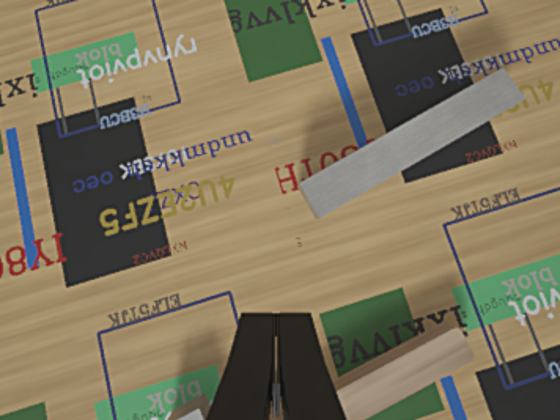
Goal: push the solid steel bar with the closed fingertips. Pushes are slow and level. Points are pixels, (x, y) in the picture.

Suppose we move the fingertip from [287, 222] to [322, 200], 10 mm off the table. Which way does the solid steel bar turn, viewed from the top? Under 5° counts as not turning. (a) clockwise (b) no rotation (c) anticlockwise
b
